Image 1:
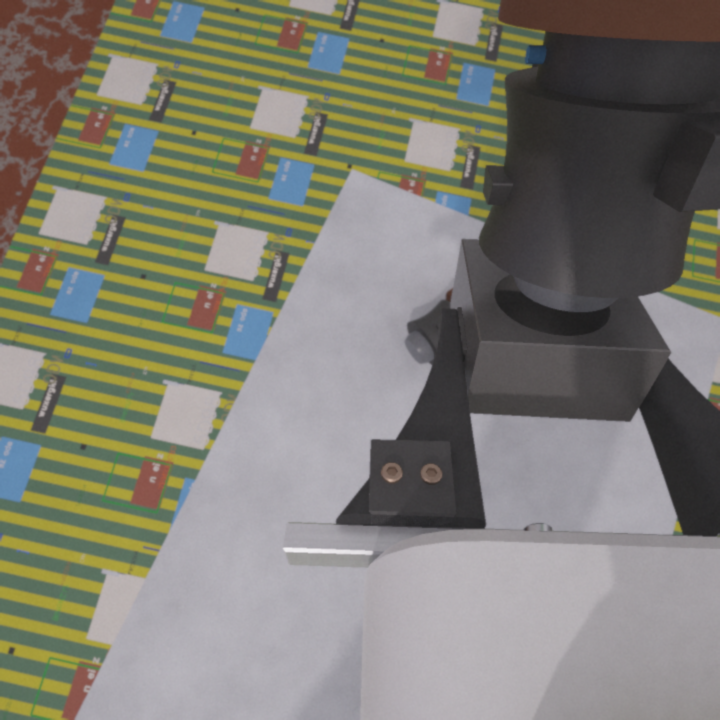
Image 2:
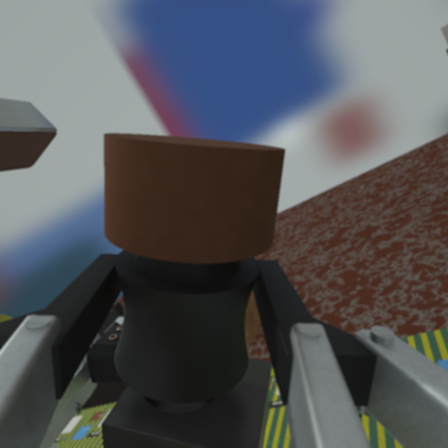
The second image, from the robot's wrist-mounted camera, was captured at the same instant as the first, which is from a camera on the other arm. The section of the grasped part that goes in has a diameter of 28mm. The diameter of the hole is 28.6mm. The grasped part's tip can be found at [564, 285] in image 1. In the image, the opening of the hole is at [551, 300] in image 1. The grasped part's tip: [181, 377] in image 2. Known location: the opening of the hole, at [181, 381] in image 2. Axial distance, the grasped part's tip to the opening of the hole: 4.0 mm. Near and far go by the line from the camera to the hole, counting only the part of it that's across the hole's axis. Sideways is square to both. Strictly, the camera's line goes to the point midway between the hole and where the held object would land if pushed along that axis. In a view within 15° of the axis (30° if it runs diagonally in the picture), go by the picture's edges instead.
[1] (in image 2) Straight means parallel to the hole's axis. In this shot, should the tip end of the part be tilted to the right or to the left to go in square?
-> It should be tilted to the right.

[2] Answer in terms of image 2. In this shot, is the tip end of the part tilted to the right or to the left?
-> It's tilted to the left.

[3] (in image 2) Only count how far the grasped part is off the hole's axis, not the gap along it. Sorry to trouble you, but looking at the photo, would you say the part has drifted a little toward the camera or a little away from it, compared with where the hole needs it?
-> toward

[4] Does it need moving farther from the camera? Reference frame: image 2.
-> Yes.
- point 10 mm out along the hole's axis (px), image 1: [562, 266]
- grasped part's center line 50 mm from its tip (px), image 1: [635, 49]
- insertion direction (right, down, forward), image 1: [-0.02, 0.73, 0.69]
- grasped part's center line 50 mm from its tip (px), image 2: [190, 243]
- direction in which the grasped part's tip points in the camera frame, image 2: [-0.08, 0.96, 0.25]
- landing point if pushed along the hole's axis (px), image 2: [181, 386]
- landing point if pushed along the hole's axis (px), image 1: [560, 298]

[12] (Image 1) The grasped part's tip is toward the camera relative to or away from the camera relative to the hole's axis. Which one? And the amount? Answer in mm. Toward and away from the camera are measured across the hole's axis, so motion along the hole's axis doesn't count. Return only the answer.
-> away, 1.6 mm

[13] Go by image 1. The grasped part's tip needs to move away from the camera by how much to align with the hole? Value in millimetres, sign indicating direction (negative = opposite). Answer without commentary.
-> -1.6
